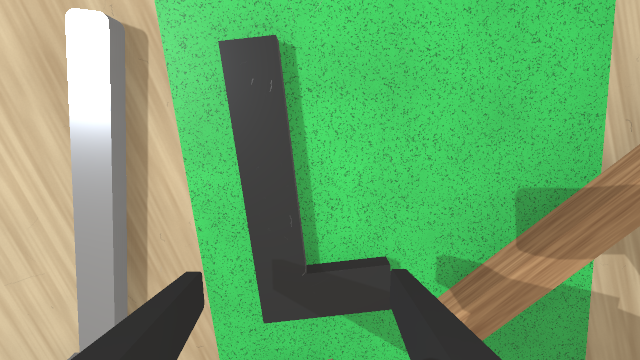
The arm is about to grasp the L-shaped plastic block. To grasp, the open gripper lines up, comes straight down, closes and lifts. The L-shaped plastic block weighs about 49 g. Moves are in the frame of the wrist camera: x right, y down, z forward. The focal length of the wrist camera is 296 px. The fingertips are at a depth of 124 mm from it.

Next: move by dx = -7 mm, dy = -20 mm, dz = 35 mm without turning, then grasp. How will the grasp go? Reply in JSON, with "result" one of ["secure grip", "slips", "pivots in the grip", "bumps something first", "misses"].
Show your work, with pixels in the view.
Open fingertips: (216, 227) and (362, 226)
Their height above the table: 7 mm
Way in: clear.
The fingers overlap it by 3 mm from their tips.
Width at the pads: 28 mm
Once gripped, the pads press on it about 5° from head-on.
Weight: about 49 g
Center of mass: (290, 214), 11 mm horizontally from the middle of where it's gripped
The pads can hold that.
Answer: {"result": "secure grip"}

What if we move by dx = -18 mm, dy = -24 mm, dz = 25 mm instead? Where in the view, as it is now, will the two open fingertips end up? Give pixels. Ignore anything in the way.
(187, 222) and (343, 221)
